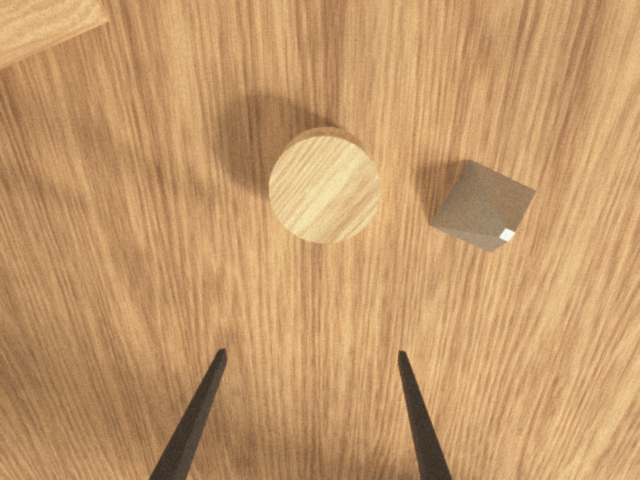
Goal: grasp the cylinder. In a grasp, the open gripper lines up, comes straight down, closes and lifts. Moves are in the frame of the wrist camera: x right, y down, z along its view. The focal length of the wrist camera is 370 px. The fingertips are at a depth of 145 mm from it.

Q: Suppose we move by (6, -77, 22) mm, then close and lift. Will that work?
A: Yes

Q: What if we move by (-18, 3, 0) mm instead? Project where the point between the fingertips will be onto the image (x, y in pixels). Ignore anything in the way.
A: (265, 362)

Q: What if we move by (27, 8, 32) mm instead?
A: (369, 351)
